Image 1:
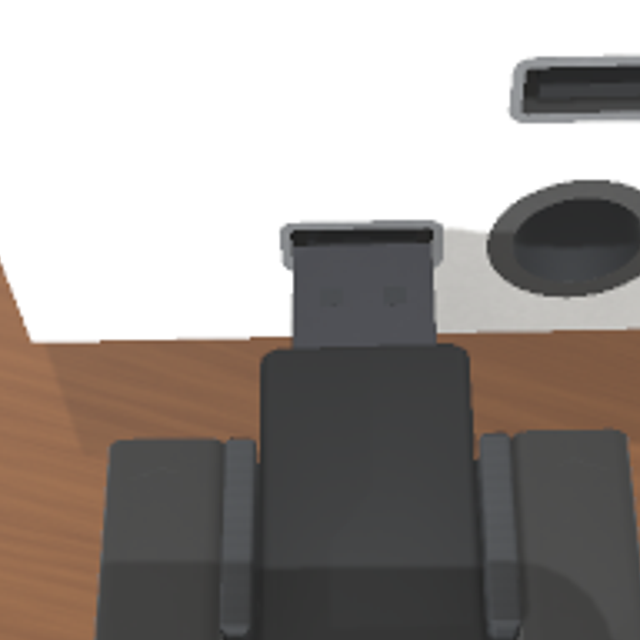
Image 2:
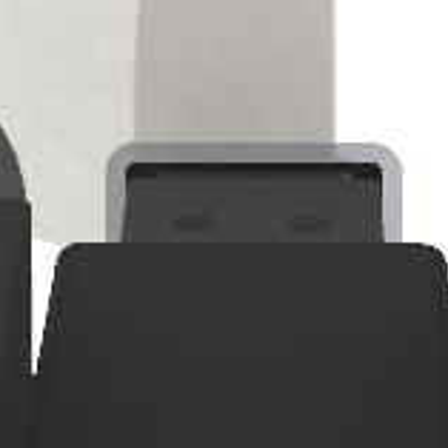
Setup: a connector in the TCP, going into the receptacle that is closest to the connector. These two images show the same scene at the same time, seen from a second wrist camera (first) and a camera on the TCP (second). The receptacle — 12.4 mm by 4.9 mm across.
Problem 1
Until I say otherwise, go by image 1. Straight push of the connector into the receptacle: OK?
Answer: Yes. It's lined up and straight, so slide it straight in.
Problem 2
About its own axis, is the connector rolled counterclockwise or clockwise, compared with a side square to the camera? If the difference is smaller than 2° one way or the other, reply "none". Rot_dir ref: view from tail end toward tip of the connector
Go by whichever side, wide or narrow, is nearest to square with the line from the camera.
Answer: none
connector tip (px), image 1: [362, 259]
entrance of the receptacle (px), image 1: [361, 246]
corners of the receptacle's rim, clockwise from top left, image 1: [289, 230], [432, 226], [431, 262], [293, 265]
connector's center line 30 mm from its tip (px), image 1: [370, 566]
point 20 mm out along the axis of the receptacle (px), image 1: [364, 441]
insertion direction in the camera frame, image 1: [-0.01, -0.89, 0.45]
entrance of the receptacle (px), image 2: [253, 209]
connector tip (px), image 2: [253, 221]
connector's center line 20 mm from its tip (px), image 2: [250, 413]
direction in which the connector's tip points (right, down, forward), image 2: [0.01, -0.17, 0.98]
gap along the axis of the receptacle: 1 mm
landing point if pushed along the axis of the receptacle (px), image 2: [253, 210]
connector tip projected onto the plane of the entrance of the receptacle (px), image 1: [362, 246]
